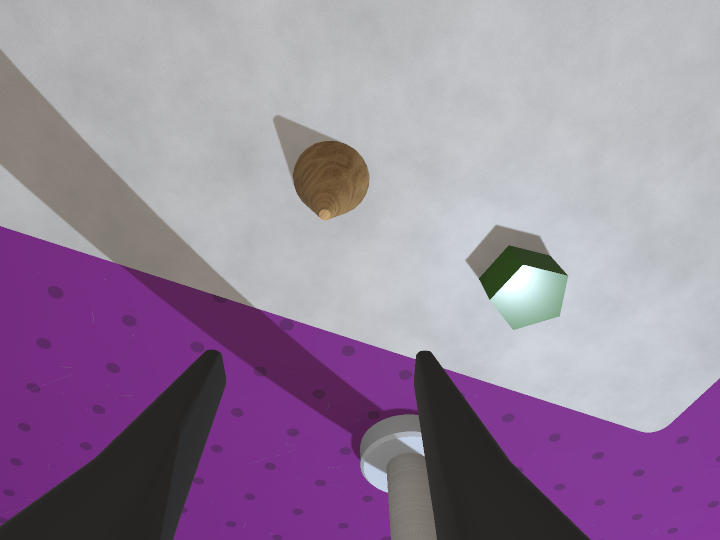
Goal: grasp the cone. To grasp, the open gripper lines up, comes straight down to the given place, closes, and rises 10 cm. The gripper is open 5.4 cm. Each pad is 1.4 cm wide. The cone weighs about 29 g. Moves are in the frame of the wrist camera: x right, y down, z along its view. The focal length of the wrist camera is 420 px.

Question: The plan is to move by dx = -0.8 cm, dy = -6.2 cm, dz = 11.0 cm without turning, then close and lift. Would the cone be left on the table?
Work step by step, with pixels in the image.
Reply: Open fingertips: (274, 205) and (374, 206)
Their height above the table: 5.7 cm
Way in: clear.
The fingers overlap it by 0.7 cm from their tips.
Width at the pads: 1.0 cm
Once gripped, the pads press on it about 20° from head-on.
Weight: about 29 g
Center of mass: (329, 188), 0.0 cm horizontally from the middle of where it's gripped
The pads can hold that.
Answer: No.
